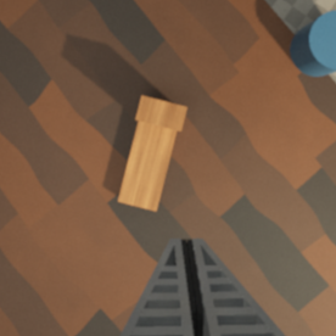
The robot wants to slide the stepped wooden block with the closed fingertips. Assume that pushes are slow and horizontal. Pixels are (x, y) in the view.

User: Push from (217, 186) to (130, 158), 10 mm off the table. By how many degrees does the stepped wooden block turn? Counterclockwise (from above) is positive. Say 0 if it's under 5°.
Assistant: -49
